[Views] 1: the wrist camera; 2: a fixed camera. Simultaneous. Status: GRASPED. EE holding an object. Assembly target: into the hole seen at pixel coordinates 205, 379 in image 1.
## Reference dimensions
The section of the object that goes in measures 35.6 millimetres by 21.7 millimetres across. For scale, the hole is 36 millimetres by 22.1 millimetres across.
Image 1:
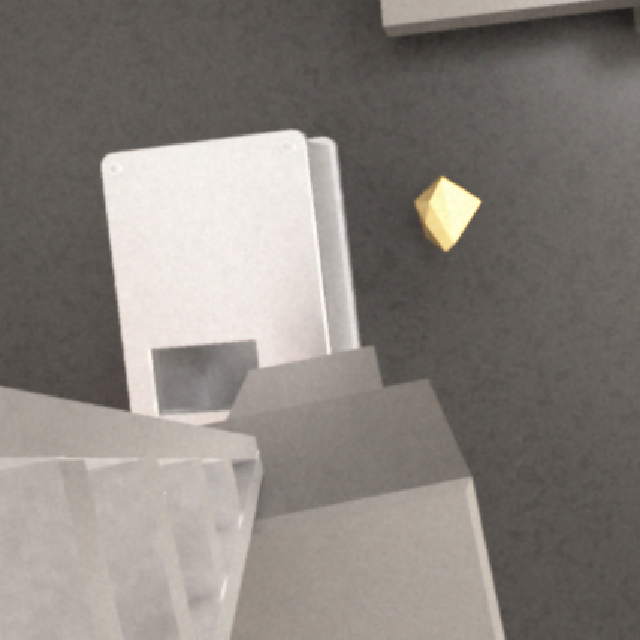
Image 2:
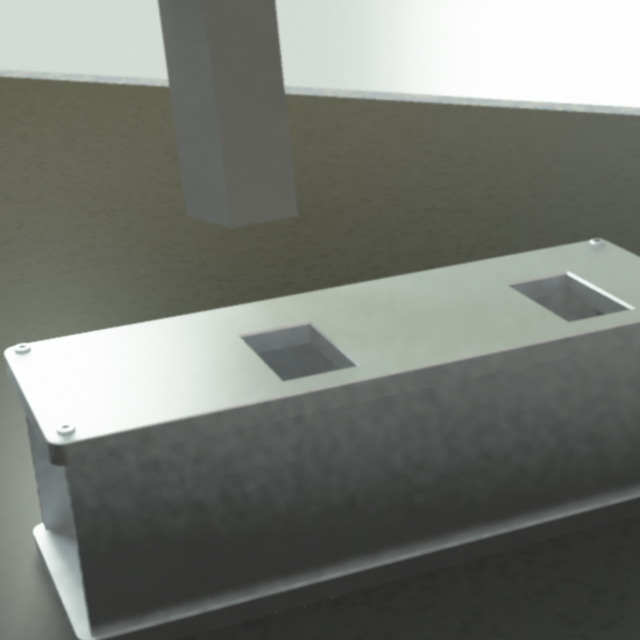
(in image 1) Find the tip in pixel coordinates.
(319, 395)
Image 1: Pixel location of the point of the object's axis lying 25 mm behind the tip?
(316, 424)
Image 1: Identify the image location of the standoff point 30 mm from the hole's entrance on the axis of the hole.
(171, 408)
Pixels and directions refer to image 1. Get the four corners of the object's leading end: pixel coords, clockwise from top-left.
(249, 370), (373, 344), (389, 420), (265, 445)
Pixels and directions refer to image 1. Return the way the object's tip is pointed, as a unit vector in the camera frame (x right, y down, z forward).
[0.01, -0.02, 1.00]
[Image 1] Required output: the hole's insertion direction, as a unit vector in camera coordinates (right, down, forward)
[0.15, -0.03, 0.99]
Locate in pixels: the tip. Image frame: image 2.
(240, 215)
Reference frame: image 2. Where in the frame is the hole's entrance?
(297, 349)
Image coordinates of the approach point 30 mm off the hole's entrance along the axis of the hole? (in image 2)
(292, 249)
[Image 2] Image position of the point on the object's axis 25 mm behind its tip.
(230, 131)
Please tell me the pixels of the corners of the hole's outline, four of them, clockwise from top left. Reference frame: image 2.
(240, 335), (309, 322), (358, 365), (284, 380)
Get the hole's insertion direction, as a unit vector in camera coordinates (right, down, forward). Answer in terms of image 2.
[0.04, 0.89, 0.46]
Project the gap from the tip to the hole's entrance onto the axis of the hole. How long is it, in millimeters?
28.1 mm
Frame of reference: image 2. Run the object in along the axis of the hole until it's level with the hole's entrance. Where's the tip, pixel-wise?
(246, 301)
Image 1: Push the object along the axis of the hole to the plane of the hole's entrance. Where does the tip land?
(335, 368)
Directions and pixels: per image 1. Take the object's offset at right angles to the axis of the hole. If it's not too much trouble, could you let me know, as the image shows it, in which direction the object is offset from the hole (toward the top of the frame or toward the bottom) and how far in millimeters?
Toward the top of the frame, 5.2 mm
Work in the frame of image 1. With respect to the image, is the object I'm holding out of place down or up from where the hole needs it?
up
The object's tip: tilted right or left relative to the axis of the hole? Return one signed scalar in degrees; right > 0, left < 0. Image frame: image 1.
-9
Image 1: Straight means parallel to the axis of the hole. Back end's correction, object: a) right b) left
b
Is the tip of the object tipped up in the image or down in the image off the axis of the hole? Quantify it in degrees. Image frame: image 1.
1° down
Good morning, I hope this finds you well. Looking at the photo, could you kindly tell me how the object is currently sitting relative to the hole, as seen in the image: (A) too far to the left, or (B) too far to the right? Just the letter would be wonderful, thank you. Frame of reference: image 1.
B
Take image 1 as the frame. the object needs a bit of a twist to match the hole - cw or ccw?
cw
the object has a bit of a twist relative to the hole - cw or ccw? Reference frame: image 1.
ccw
